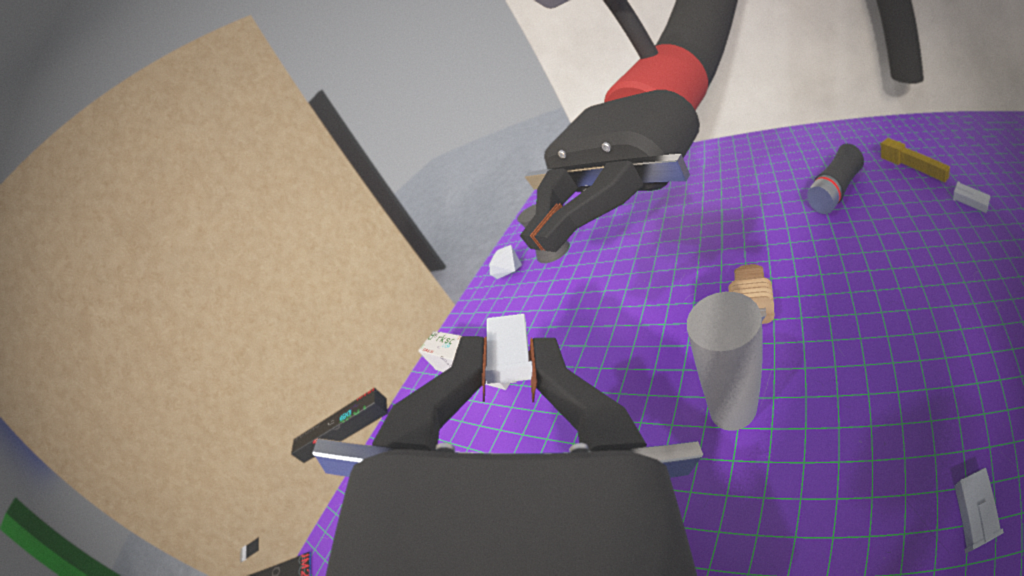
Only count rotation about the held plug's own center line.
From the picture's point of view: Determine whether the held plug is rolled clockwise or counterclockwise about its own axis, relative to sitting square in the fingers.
counterclockwise
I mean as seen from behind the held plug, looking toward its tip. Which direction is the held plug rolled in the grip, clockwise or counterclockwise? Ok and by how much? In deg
10° counterclockwise
